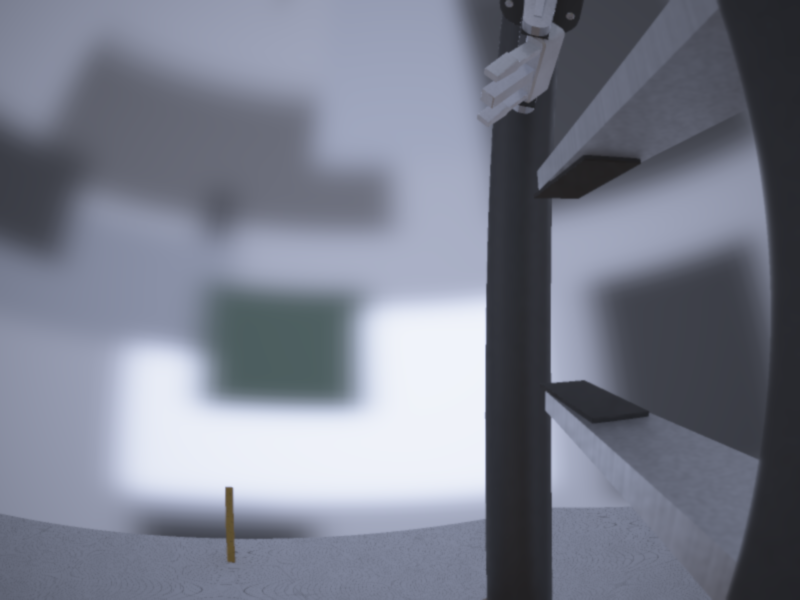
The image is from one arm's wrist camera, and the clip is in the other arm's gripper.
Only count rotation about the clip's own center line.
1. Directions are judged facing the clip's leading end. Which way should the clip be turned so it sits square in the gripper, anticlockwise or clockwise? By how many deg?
5 deg anticlockwise

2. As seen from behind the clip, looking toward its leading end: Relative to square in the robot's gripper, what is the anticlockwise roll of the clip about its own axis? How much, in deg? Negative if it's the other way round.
5

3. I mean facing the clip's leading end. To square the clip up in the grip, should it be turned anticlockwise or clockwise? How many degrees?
5 deg anticlockwise

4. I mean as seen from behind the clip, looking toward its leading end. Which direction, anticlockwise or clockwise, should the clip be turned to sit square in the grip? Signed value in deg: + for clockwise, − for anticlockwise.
5
